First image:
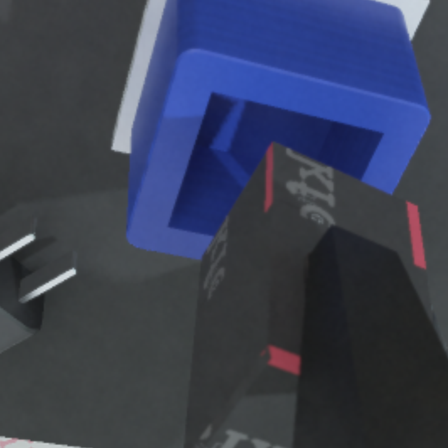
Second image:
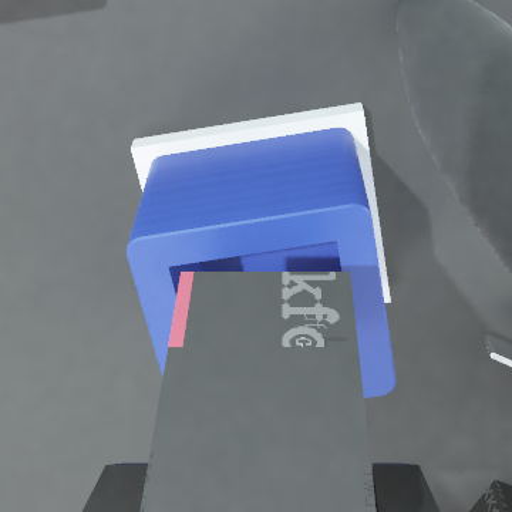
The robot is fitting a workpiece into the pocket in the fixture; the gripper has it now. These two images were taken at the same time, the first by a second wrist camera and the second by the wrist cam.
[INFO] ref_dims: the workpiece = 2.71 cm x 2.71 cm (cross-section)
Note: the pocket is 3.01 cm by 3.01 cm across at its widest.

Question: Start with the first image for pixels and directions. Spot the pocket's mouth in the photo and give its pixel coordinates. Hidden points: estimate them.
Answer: [271, 181]
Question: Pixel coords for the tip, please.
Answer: [306, 228]
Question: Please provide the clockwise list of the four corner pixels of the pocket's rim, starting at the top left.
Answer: [211, 91], [384, 133], [322, 258], [167, 227]
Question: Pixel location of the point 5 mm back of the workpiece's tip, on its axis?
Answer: [307, 247]
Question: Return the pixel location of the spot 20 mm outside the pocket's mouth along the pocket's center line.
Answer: [279, 261]
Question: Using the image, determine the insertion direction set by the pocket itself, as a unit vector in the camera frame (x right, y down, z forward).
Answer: [-0.07, -0.76, 0.65]
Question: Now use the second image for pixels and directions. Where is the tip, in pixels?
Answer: [266, 329]
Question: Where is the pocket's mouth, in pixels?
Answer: [267, 321]
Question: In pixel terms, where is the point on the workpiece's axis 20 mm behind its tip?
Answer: [263, 430]
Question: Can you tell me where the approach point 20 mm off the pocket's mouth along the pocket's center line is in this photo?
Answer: [267, 404]
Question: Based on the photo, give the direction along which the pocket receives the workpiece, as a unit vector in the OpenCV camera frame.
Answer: [-0.02, -0.39, 0.92]
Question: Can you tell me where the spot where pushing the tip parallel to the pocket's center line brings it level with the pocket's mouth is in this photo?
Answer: [266, 294]
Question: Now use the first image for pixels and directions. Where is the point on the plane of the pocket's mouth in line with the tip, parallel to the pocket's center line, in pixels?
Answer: [302, 193]
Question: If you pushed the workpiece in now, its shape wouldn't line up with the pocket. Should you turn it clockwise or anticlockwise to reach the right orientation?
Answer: Turn it anticlockwise.
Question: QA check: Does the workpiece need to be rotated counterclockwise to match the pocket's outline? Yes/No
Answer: Yes
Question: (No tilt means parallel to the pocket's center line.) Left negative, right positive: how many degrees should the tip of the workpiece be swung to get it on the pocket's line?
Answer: -4°
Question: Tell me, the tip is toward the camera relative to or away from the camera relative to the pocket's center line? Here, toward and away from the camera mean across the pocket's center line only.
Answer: away
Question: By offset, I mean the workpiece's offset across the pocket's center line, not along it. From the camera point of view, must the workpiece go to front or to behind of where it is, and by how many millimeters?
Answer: To front, 3.3 mm
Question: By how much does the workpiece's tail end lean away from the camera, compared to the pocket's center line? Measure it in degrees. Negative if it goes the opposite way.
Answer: -4
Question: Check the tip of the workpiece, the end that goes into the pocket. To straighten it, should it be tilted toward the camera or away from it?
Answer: Toward the camera
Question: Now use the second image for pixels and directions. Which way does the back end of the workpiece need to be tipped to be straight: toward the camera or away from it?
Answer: The back end needs to be tipped toward the camera.
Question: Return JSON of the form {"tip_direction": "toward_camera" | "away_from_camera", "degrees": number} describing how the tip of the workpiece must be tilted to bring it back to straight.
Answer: {"tip_direction": "away_from_camera", "degrees": 5}
